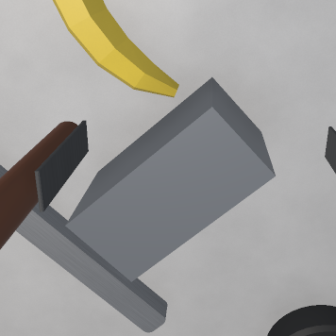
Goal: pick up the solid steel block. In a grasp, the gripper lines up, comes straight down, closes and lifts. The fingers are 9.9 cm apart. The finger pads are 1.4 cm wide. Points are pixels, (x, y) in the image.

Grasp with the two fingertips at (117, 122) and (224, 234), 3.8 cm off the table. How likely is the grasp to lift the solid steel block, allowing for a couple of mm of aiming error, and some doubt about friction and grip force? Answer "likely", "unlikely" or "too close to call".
too close to call
